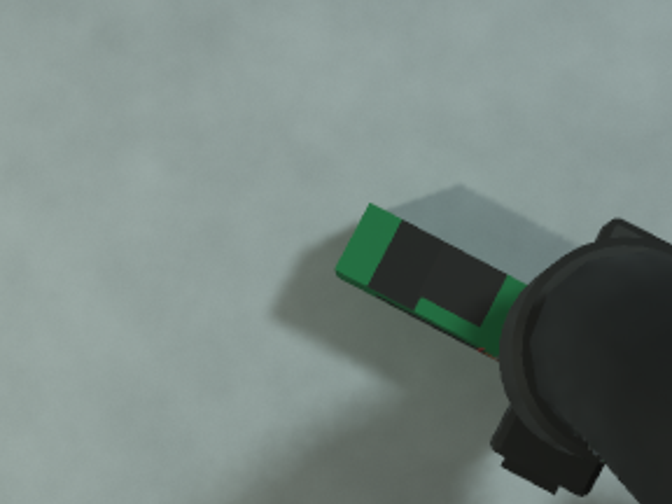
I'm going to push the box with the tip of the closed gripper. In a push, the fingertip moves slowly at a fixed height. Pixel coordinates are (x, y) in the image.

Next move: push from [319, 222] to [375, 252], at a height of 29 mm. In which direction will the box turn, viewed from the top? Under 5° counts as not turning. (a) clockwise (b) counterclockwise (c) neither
c
